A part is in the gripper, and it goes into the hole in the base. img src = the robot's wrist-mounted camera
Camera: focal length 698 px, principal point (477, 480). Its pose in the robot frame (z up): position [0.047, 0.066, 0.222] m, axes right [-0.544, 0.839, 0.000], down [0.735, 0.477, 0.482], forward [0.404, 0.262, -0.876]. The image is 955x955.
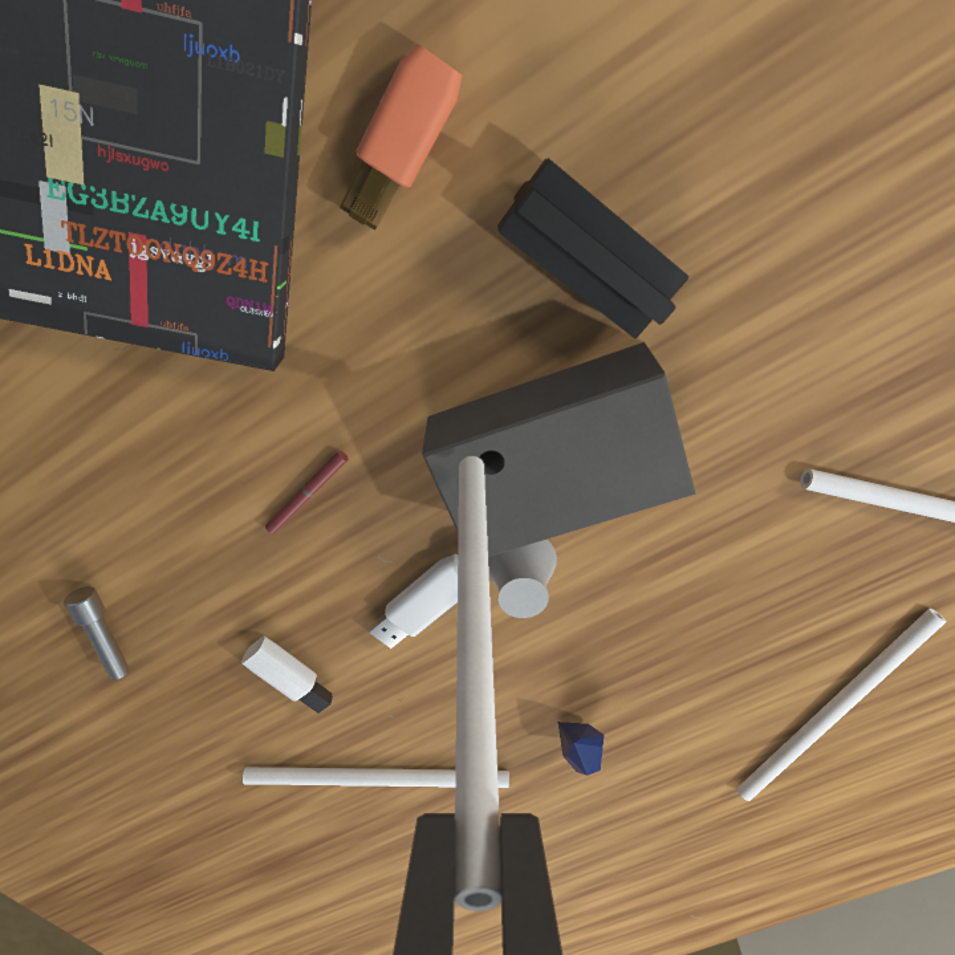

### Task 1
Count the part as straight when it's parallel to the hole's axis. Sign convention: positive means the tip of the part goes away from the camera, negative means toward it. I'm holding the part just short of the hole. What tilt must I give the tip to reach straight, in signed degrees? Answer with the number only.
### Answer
5
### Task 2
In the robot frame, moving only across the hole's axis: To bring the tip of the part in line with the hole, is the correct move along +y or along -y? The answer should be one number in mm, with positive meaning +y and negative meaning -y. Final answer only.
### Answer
6.5
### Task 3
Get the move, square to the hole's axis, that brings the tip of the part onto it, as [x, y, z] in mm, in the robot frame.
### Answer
[-1.1, 6.5, 0.0]
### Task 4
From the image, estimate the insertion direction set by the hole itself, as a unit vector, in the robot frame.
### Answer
[0.00, 0.00, -1.00]
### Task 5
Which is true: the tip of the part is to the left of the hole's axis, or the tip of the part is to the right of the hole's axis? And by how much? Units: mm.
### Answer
left, 6.0 mm
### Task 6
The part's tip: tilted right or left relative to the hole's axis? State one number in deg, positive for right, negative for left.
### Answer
-1
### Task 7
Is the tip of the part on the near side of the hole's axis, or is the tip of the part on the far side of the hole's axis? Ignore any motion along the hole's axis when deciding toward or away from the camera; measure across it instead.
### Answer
near side
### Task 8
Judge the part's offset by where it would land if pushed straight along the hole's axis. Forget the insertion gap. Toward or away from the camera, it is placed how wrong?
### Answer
Too much toward the camera
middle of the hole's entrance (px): (491, 462)
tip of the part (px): (471, 466)
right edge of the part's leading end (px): (484, 466)
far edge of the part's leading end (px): (471, 477)
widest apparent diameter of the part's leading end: 25 px
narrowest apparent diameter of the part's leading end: 21 px
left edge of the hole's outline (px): (477, 462)
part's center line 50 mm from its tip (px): (473, 580)
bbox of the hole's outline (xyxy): [477, 450, 504, 474]
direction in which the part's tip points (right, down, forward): [-0.02, -0.56, 0.83]
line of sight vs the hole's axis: 27°
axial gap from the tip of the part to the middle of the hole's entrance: 7.6 mm
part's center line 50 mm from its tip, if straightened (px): (469, 565)
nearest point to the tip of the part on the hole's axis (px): (491, 474)
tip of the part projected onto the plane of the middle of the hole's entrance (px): (471, 455)
